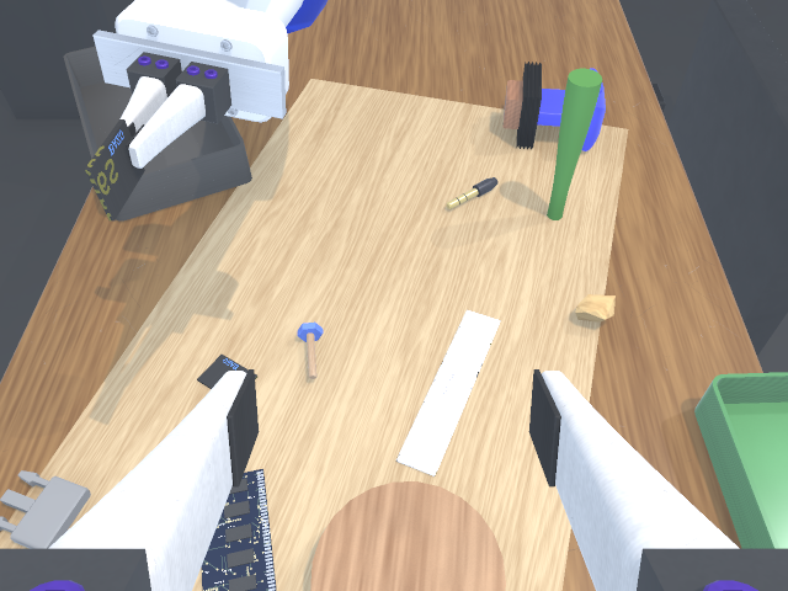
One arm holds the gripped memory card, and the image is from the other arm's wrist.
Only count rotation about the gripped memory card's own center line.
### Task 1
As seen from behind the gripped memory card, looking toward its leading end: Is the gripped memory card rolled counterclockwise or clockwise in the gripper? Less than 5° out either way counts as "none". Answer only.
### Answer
Clockwise
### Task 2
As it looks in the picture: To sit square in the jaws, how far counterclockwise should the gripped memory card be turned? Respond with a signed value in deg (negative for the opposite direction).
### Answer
-8.4
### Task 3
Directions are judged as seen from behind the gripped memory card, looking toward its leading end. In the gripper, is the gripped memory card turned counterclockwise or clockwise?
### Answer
Clockwise
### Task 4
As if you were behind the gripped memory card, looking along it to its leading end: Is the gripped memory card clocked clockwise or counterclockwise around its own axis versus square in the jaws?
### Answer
Clockwise
